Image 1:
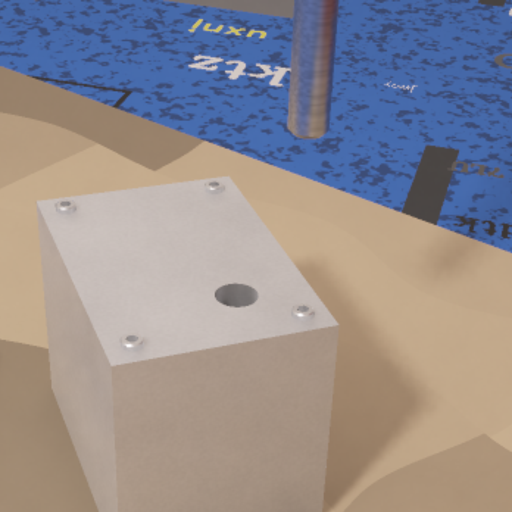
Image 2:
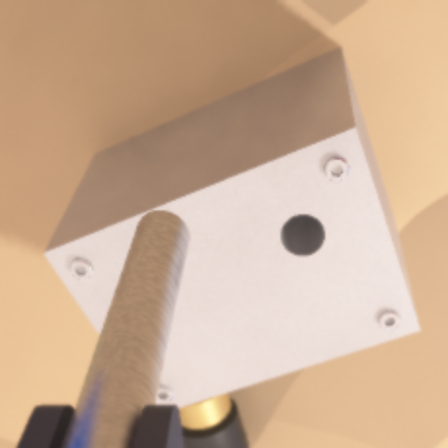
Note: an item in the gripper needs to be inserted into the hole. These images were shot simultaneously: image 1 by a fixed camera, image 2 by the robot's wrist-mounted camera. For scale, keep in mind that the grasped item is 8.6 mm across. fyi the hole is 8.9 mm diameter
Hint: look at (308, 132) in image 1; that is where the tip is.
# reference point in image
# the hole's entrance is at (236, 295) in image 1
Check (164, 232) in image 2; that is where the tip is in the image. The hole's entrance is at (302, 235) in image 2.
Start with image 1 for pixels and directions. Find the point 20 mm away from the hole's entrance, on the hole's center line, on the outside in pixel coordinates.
(239, 207)

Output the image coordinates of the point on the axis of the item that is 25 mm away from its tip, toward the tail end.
(315, 13)

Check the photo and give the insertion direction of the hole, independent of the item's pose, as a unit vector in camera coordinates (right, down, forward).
[-0.06, 0.81, 0.59]

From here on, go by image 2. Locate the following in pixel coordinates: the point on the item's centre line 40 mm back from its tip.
(121, 386)

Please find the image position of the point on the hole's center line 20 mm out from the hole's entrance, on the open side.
(304, 287)

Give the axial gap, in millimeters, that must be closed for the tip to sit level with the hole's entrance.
26 mm

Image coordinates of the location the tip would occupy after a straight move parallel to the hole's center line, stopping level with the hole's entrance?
(182, 168)

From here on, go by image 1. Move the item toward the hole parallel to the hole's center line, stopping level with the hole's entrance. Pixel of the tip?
(300, 242)

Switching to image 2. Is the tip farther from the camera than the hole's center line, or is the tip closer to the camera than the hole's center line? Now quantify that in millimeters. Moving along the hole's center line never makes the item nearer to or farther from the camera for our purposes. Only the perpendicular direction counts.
closer, 10 mm

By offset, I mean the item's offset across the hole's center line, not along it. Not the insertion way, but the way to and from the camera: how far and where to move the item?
10 mm farther from the camera

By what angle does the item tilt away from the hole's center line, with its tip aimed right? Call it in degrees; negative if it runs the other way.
0
